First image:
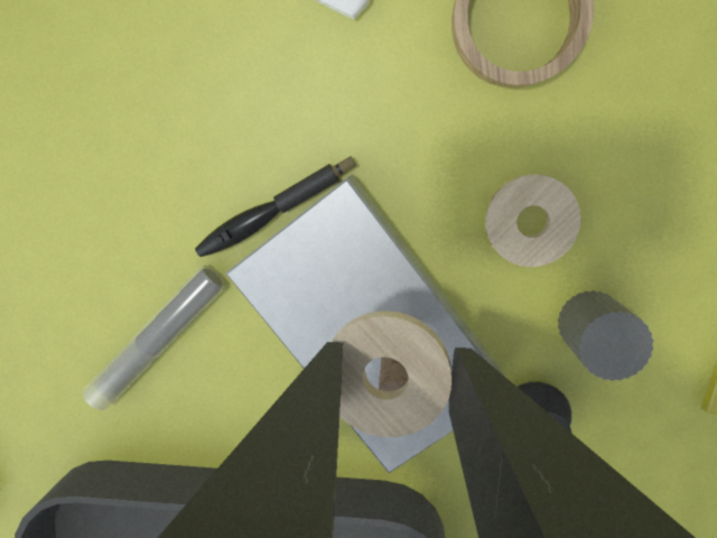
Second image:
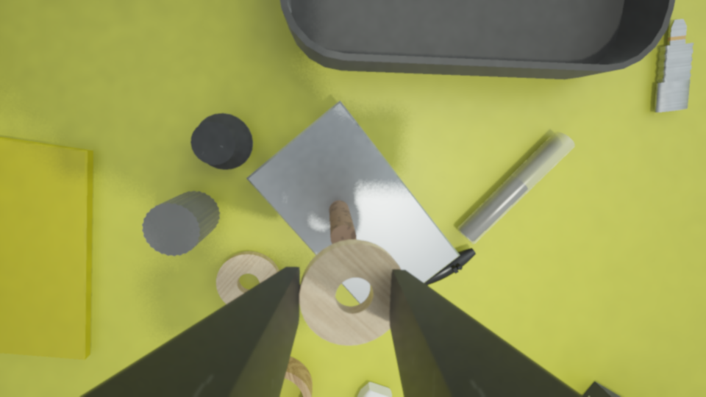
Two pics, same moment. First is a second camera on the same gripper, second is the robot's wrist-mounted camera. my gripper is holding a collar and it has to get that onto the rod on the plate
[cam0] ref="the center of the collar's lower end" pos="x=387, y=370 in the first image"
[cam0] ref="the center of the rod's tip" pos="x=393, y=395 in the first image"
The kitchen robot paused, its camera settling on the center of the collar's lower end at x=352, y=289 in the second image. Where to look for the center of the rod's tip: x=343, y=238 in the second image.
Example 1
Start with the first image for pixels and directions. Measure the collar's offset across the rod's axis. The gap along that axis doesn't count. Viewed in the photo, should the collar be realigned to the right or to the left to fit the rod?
Right

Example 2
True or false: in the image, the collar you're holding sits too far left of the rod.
True

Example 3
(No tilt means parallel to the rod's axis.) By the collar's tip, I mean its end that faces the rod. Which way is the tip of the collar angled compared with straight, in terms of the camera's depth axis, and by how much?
Toward the camera, 2°

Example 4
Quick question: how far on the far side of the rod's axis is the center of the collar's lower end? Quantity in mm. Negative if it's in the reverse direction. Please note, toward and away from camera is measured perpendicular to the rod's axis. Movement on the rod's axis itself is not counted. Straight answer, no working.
-11.7

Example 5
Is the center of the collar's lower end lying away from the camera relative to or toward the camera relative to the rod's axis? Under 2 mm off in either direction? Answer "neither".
Toward

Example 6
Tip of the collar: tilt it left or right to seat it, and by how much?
Left by 4°
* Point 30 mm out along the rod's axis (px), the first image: x=392, y=454
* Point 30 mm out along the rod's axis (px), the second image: x=350, y=280
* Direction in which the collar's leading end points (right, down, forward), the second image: [-0.16, -0.17, 0.97]
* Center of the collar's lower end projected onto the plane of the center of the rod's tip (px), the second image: x=349, y=271
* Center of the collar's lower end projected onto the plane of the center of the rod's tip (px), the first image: x=388, y=353
